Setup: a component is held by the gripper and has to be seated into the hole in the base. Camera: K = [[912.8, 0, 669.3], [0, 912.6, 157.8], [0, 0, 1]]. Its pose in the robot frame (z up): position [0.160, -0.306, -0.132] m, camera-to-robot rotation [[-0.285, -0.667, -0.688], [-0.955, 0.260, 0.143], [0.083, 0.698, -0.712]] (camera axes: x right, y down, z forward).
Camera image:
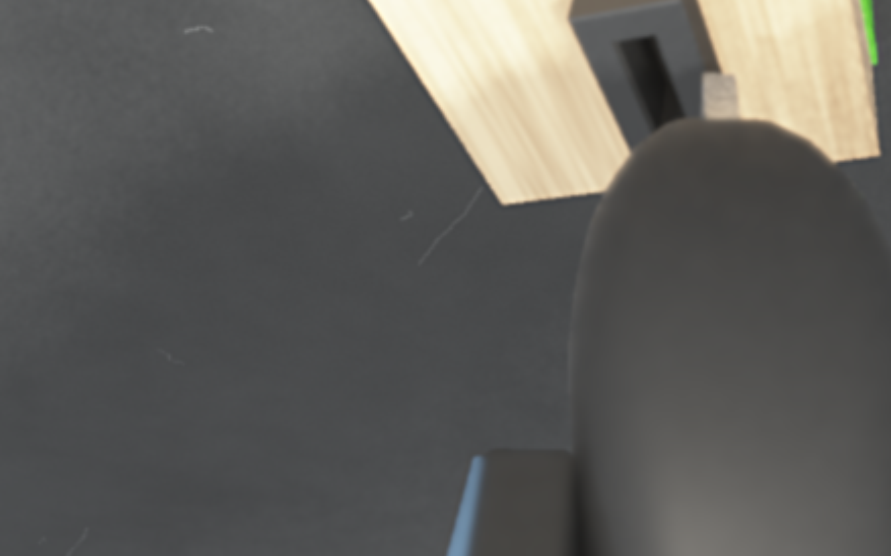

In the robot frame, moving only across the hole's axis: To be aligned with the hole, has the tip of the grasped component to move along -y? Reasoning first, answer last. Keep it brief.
Move right ≈ -8.4 mm, along [-0.35, -0.92, 0.17]
Move farther from the camera ≈ -1.2 mm, along [-0.94, 0.34, -0.06]
y: -8.4 × -0.92 + -1.2 × 0.34 = 7.3 mm
Final answer: no

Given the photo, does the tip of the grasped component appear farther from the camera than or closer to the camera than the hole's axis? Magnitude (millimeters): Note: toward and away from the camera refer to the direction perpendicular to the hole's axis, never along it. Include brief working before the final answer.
Leading end at (715, 126), hole at (656, 92)
Gap along the axis ≈ 3.9 mm
Pushed straight in, it lands at (717, 105)
Its miss has a component of 6.6 px farther from the camera
Scale that way ≈ 5.37 px/mm
Offset = 6.6 / 5.37 = 1.2 mm
Final answer: farther, 1.2 mm

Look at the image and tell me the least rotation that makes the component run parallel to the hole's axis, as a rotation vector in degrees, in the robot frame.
[-8, -8, 1]

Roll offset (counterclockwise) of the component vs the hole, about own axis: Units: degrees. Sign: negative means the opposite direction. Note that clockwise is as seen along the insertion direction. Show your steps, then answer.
Across its leading end, its midline runs from (701, 126) to (730, 126)
Matched to the hole, that would run from (701, 129) to (730, 122)
So it's rolled about 17° clockwise
Final answer: -17

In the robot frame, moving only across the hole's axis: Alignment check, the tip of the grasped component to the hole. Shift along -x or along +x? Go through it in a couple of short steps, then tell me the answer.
Move right ≈ -8.4 mm, along [-0.35, -0.92, 0.17]
Move farther from the camera ≈ -1.2 mm, along [-0.94, 0.34, -0.06]
x: -8.4 × -0.35 + -1.2 × -0.94 = 4.1 mm
Final answer: +x

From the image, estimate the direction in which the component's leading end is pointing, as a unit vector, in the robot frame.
[-0.14, -0.04, -0.99]

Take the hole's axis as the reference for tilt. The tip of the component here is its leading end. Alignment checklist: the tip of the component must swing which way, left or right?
right

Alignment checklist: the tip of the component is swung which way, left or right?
left

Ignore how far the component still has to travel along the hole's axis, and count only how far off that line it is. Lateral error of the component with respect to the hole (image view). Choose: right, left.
Right

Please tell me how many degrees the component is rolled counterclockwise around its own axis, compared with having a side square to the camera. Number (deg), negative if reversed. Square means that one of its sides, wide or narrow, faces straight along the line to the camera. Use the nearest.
-6

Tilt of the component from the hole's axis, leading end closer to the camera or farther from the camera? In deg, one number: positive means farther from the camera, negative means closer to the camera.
10

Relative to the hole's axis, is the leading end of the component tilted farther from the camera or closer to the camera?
farther
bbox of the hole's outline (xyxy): [617, 38, 691, 140]
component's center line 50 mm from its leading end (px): (740, 454)
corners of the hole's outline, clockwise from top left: (617, 44), (653, 38), (691, 135), (658, 140)
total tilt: 11 degrees
